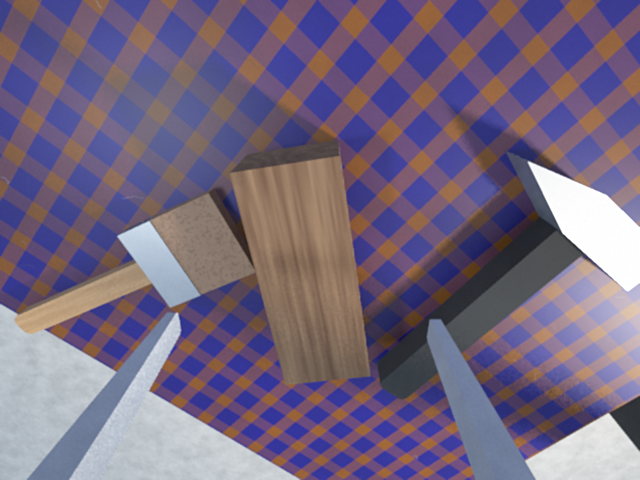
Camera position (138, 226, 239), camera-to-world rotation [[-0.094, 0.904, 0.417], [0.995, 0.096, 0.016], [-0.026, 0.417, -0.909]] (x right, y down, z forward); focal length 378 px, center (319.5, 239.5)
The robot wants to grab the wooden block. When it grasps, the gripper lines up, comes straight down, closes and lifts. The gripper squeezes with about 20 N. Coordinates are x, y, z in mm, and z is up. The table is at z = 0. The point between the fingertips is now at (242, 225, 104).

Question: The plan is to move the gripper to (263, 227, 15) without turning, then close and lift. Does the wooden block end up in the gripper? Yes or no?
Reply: Yes
